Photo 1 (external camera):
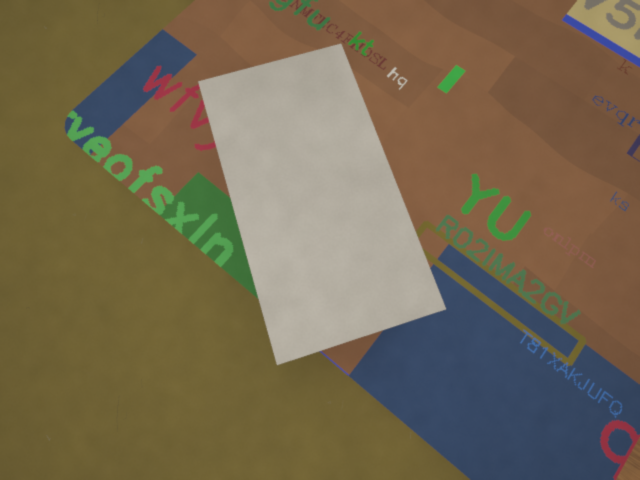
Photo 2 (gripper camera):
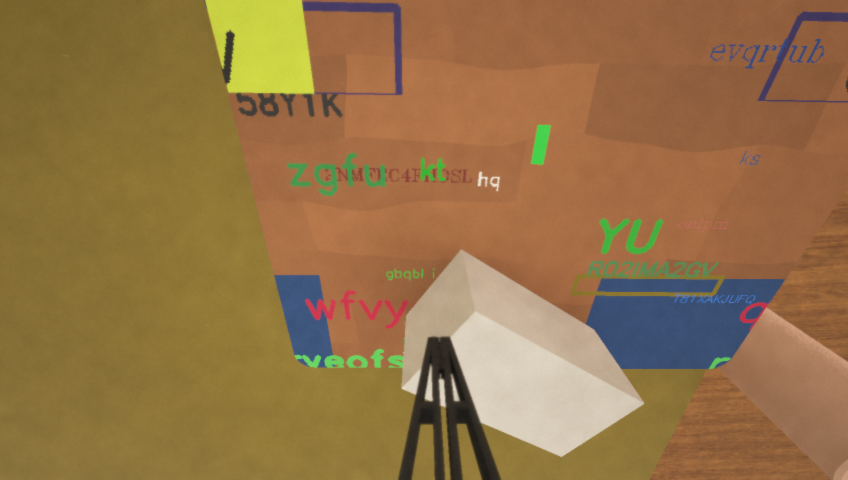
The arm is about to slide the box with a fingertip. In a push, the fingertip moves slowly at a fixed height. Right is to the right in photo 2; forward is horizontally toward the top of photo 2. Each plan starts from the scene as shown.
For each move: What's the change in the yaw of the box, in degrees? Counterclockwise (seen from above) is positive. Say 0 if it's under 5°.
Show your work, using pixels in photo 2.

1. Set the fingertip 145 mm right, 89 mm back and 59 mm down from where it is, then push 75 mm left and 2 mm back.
Center of mass: (512, 354)
Path: (645, 369) to (533, 372)
Looking along the push, its line passes 32 mm left of the center of mass.
Pushing on the left turns it clockwise.
Answer: -18

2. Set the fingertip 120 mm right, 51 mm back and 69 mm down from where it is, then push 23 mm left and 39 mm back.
Center of mass: (512, 354)
Path: (616, 316) to (567, 359)
Looking along the push, its line passes 58 mm left of the center of mass.
Pushing on the left turns it clockwise.
Answer: -27

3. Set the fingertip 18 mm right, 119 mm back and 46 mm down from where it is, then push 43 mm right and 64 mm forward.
Center of mass: (512, 354)
Path: (457, 418) to (535, 351)
Looking along the push, its line passes 9 mm right of the center of mass.
Pushing on the right turns it counterclockwise.
Answer: 35
